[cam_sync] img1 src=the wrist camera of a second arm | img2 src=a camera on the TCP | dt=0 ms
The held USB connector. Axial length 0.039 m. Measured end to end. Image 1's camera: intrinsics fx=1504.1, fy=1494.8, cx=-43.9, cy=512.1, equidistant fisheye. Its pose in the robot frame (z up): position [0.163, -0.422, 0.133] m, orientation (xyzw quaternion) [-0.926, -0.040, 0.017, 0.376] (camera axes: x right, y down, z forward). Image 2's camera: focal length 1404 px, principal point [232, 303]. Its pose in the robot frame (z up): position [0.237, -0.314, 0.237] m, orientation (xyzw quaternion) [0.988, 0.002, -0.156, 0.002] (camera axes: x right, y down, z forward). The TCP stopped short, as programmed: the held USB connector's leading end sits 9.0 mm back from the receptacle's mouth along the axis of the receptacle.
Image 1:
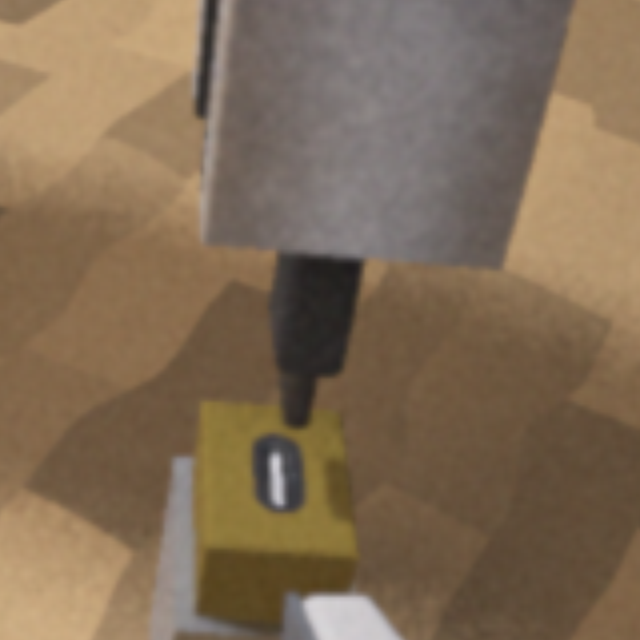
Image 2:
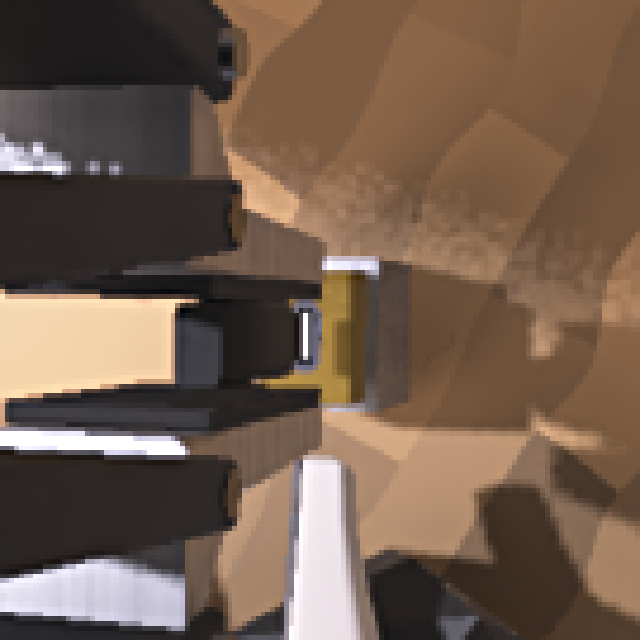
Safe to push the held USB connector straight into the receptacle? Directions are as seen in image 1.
Yes. It's lined up and straight, so push it straight in.

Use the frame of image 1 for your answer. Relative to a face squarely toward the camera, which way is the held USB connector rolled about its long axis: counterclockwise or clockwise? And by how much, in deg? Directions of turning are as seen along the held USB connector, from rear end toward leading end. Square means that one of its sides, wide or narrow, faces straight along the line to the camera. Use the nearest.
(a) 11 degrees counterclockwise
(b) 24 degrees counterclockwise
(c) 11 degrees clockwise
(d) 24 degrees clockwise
a

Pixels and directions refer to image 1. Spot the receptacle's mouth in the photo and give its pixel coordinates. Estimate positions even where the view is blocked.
[278, 472]

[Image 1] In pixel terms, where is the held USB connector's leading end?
[293, 401]

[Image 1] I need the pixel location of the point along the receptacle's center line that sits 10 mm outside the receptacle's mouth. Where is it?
[294, 393]

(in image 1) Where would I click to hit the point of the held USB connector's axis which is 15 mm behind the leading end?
[318, 266]

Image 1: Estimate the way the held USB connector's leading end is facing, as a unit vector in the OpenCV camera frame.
[0.01, 0.70, 0.71]

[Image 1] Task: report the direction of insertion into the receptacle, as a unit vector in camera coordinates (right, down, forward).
[0.00, 0.70, 0.72]

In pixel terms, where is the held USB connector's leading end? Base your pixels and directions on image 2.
[288, 338]

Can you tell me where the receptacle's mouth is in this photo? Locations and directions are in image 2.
[304, 336]

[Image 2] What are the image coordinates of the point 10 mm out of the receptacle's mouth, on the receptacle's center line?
[286, 338]

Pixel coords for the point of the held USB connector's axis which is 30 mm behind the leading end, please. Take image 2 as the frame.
[220, 342]

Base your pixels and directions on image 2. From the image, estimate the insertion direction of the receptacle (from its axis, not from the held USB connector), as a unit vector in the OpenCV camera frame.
[0.31, 0.00, 0.95]

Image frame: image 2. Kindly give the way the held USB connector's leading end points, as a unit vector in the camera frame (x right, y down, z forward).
[0.31, 0.00, 0.95]

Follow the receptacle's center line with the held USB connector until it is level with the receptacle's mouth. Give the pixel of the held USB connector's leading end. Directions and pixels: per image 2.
[304, 336]

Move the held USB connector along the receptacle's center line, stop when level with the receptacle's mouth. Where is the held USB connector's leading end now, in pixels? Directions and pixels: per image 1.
[278, 472]
